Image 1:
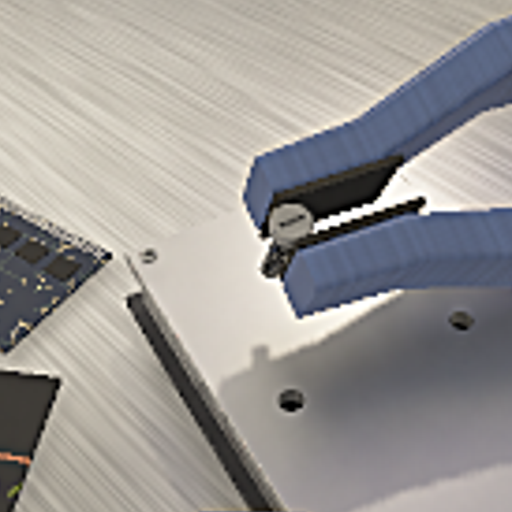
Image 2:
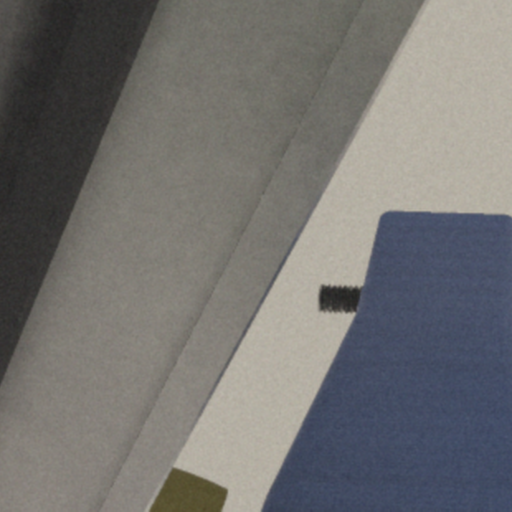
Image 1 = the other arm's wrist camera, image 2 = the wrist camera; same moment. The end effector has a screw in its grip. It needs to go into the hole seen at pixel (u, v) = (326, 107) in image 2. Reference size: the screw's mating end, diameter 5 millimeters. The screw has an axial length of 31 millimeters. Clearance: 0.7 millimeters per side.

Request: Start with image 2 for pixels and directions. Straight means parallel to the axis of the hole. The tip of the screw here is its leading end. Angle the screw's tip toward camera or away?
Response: toward
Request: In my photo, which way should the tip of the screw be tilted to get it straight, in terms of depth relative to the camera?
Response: Toward the camera
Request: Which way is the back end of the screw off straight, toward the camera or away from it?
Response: Toward the camera, by 15.1°.
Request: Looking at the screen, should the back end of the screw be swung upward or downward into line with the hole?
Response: downward
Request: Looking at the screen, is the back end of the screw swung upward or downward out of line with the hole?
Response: upward
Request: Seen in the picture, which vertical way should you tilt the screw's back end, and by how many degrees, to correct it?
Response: Down, 22.5°
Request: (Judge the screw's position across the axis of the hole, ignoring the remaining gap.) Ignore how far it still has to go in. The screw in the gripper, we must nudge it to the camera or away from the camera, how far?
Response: To the camera, 8.8 mm.
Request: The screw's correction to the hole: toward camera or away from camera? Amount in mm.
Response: Toward camera, 8.8 mm.
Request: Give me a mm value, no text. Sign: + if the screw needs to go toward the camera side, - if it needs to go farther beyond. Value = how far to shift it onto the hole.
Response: 8.8
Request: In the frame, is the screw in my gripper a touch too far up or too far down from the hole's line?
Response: down
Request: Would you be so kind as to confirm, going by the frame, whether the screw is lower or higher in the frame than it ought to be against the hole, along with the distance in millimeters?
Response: Lower, 28.9 mm
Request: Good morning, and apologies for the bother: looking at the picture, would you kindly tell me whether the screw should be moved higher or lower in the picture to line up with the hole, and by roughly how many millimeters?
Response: Higher, by 28.9 mm
